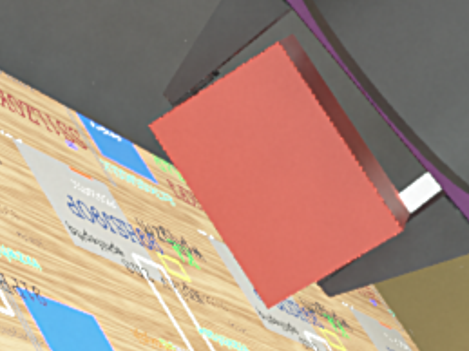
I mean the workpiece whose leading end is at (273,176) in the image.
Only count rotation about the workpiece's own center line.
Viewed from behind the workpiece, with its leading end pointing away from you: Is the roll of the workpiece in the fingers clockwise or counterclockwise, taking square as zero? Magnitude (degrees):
6.2° counterclockwise
